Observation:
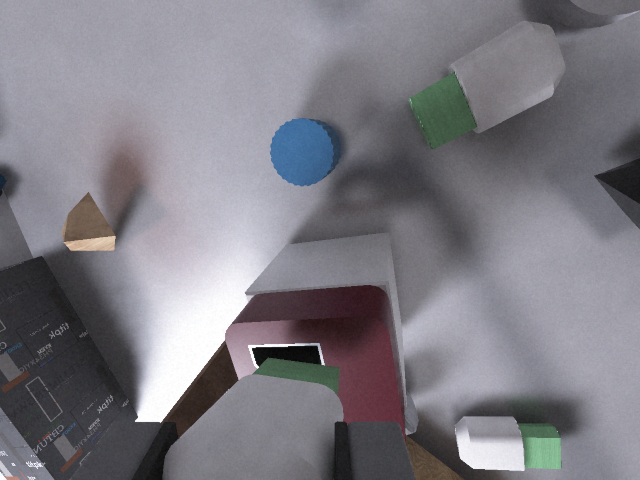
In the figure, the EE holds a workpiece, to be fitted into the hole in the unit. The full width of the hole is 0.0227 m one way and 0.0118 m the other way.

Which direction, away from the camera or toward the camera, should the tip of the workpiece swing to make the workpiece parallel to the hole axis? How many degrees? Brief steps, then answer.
If it were straight, the workpiece would be seen about 47° from end-on
It's seen about 27° from end-on
Its tail end leans 47 - 27 = 20° toward the camera, so its tip points away from the camera
Answer: 20 deg toward
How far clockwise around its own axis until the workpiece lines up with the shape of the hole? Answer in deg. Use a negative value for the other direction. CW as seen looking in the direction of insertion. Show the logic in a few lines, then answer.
Across its tip, its midline runs from [267, 375] to [338, 386]
Matched to the hole, that would run from [267, 382] to [338, 378]
So it's rolled about 11° clockwise
Answer: -11
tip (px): [302, 380]
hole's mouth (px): [287, 361]
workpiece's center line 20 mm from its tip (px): [282, 416]
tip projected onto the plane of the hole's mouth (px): [307, 365]
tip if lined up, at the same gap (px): [280, 376]
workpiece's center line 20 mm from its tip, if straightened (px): [280, 443]
